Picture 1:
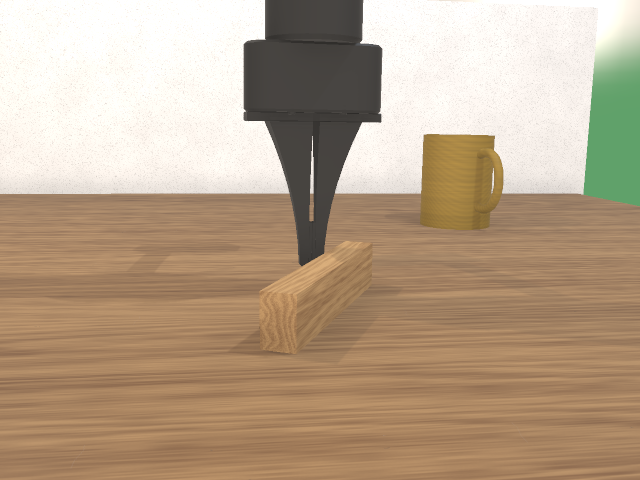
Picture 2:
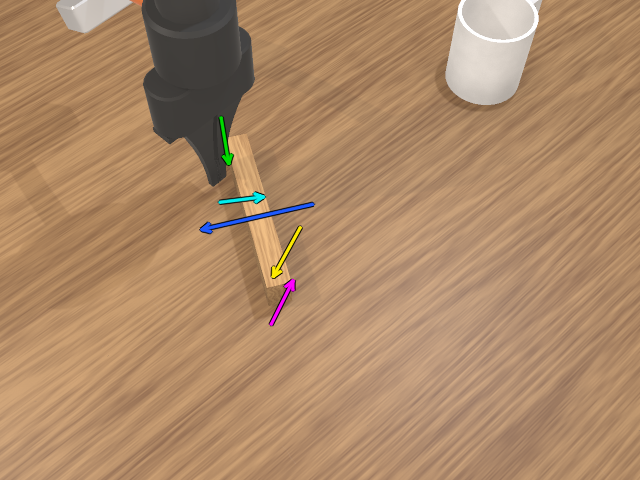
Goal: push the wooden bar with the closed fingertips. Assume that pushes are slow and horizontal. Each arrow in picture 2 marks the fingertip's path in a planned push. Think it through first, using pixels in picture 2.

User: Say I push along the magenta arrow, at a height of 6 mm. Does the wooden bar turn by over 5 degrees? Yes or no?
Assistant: Center of mass: [257, 216]
Path: [271, 324] to [292, 281]
Looking along the push, its line passes 52 mm right of the center of mass.
Pushing on the right turns it counterclockwise.
Answer: Yes
